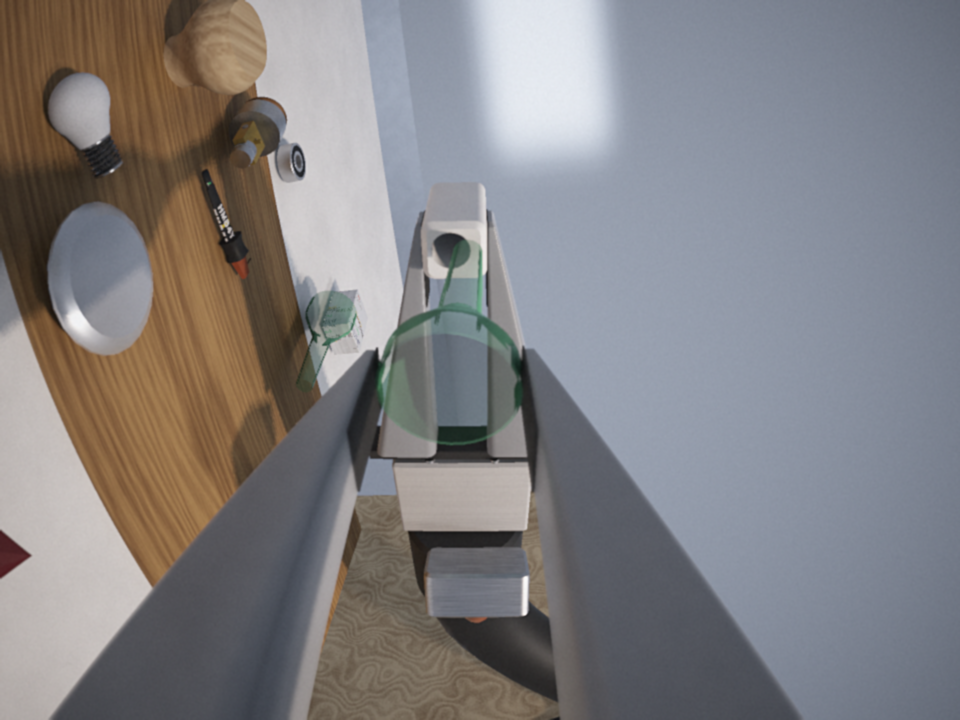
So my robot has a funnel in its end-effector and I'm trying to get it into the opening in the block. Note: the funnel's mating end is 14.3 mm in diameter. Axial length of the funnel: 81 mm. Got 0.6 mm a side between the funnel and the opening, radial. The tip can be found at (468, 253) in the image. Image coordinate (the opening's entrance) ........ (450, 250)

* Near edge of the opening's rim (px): (451, 232)
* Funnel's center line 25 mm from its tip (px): (463, 284)
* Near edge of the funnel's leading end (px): (469, 239)
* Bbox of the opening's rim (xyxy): [430, 232, 470, 268]
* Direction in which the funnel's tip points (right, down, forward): [0.04, -0.60, 0.80]
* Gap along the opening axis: 3.7 mm
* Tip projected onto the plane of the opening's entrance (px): (468, 248)

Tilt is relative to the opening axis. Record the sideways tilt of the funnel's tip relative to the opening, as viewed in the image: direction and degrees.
Right, 3°

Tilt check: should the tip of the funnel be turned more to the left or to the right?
left

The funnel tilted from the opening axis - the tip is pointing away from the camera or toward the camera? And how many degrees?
0 degrees

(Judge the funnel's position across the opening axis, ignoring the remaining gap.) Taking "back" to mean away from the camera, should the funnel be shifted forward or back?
back

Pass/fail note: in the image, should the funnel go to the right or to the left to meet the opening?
To the left

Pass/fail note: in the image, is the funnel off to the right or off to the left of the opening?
Off to the right
